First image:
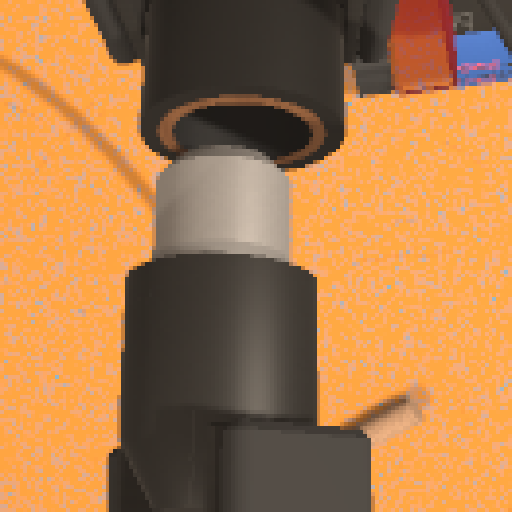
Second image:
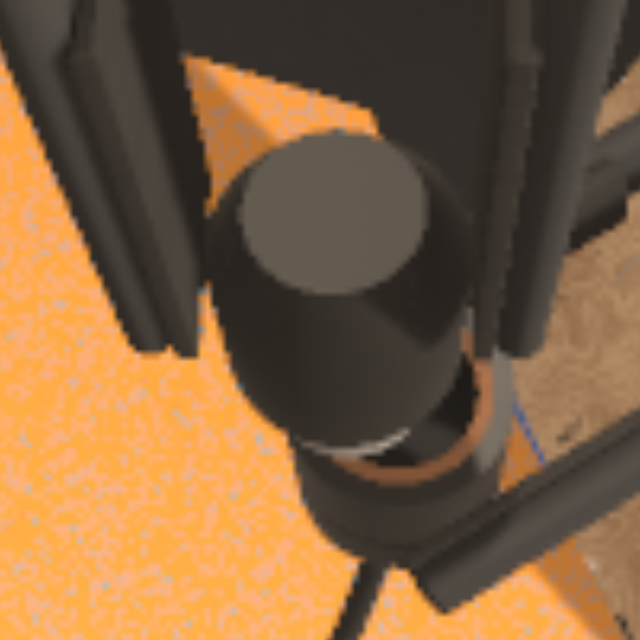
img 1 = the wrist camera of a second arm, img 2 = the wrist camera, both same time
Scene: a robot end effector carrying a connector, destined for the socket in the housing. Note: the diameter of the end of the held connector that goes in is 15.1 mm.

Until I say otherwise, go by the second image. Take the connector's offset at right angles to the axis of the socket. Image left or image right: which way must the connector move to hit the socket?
Image right
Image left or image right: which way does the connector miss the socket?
Image left
